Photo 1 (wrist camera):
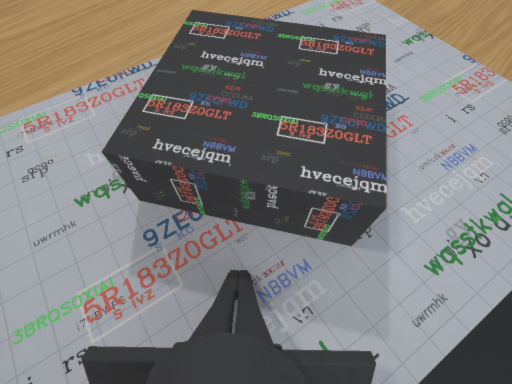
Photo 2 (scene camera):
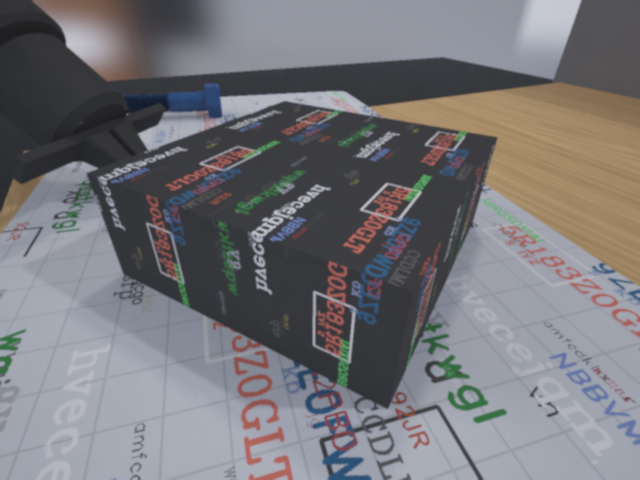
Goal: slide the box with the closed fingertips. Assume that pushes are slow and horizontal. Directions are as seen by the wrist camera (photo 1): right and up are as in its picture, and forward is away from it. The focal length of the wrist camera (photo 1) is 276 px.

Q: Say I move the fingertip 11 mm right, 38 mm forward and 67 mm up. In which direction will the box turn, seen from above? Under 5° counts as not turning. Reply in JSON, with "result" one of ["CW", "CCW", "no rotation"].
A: {"result": "no rotation"}
